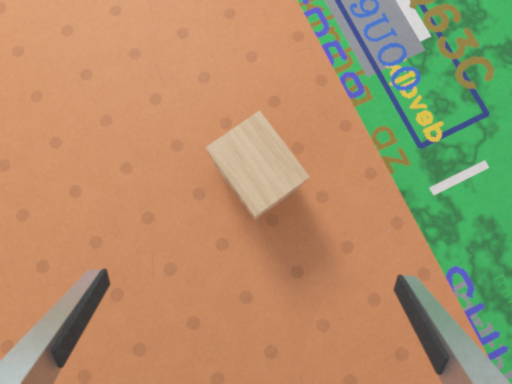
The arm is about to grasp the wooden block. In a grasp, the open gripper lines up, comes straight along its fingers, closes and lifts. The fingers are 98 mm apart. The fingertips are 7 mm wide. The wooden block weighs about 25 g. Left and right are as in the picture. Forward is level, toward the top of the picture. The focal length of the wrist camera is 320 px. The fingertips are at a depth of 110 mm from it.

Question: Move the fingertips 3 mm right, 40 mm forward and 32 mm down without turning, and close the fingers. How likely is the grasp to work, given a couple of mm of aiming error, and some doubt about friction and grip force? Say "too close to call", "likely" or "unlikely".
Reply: likely

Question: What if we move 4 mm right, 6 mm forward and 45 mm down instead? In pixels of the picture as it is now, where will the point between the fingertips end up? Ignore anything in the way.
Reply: (261, 253)

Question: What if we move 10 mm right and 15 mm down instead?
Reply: (277, 273)

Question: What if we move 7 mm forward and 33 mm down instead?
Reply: (252, 251)
